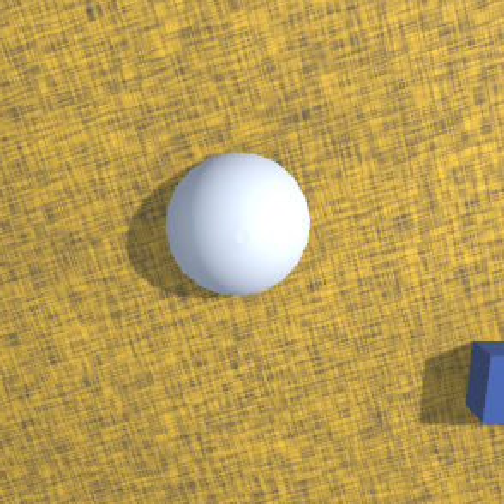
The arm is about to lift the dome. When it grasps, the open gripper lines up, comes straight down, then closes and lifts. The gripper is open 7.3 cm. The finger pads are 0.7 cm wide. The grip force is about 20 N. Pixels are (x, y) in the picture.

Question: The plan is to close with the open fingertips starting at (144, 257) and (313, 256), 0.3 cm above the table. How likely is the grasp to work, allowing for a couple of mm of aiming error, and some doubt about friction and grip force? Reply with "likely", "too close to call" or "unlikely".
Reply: too close to call
